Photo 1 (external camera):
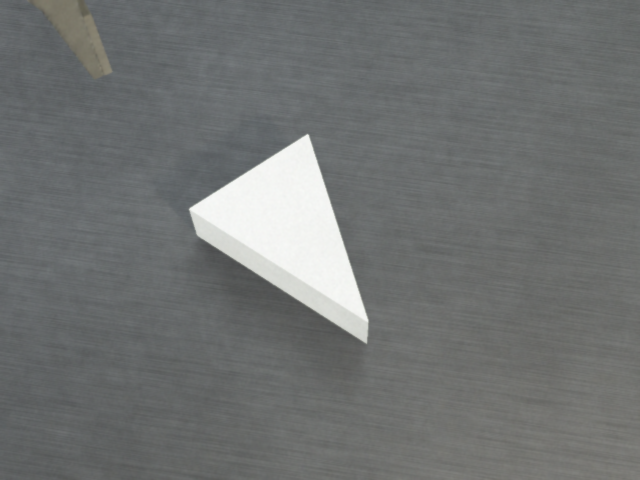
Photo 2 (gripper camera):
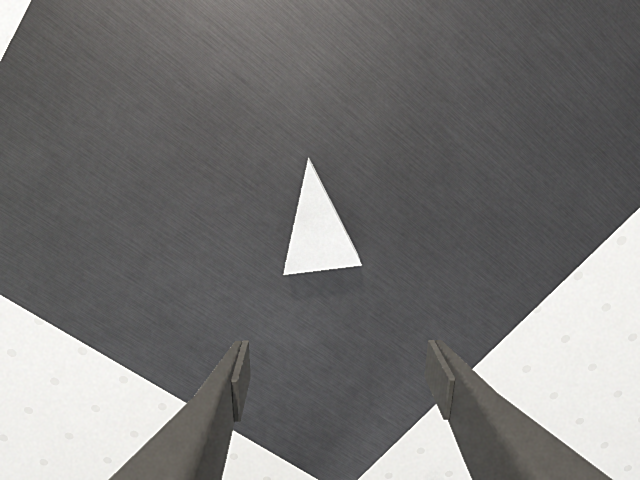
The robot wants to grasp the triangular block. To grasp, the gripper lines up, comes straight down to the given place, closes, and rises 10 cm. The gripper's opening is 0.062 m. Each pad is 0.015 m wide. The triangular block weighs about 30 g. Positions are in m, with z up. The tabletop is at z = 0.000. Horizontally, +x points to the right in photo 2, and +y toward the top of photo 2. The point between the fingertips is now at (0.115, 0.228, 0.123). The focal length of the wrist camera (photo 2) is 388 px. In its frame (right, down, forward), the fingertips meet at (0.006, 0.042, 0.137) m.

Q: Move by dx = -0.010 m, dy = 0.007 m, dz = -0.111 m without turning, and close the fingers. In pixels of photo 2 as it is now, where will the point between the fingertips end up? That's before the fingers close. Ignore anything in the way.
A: (309, 243)

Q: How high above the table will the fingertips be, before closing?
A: 0.012 m

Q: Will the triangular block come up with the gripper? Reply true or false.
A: true
